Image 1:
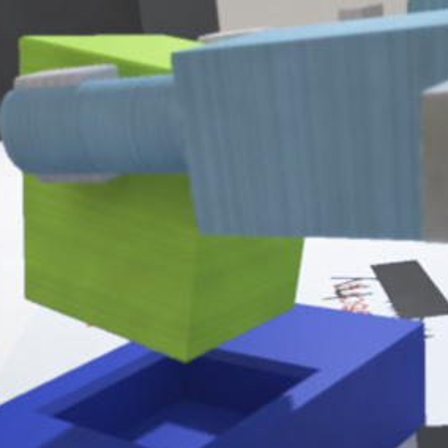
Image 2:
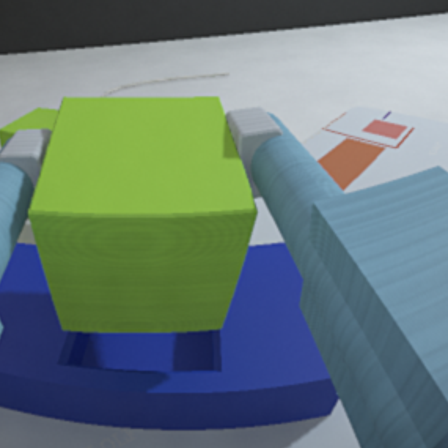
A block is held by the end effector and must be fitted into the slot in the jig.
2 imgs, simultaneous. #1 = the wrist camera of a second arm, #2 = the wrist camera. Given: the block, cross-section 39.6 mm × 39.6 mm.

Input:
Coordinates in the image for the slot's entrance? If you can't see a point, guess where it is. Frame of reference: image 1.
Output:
(178,390)
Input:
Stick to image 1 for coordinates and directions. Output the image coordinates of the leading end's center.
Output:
(164,305)
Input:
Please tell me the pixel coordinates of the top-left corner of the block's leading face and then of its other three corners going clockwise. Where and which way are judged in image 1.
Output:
(27,300), (148,260), (291,309), (185,362)
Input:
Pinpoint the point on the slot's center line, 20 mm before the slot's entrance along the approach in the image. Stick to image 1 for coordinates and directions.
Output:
(163,301)
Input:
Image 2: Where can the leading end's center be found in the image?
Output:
(141,273)
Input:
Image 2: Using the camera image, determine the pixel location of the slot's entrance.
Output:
(145,314)
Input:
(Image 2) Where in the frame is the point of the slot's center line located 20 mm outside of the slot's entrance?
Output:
(139,271)
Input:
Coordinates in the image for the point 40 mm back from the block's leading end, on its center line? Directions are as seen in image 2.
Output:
(142,171)
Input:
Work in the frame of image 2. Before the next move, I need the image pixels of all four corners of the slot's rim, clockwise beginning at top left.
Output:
(94,270), (211,270), (214,366), (65,360)
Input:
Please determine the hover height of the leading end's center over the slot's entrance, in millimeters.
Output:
19.0 mm
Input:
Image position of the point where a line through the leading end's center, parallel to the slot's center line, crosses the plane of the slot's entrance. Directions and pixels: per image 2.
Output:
(147,314)
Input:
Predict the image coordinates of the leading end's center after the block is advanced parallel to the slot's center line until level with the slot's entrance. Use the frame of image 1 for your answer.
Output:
(178,389)
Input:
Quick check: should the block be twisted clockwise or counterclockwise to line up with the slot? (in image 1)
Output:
clockwise
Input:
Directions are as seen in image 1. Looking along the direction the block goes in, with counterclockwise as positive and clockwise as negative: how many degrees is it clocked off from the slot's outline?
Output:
7°
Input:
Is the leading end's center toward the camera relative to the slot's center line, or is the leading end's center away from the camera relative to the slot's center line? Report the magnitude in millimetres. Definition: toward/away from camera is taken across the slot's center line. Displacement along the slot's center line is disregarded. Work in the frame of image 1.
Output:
away, 0.5 mm
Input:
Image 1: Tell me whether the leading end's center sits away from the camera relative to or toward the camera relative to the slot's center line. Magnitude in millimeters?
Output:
away, 0.5 mm
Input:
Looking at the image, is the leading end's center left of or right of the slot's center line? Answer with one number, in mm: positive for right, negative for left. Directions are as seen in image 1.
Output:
0.1
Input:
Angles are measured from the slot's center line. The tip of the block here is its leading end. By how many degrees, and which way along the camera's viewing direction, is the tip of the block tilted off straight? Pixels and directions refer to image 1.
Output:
4° away from the camera
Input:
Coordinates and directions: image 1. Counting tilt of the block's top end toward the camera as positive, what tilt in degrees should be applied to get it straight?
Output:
-4°
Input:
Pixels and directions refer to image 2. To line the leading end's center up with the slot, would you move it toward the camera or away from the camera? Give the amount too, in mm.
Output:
toward, 0.2 mm
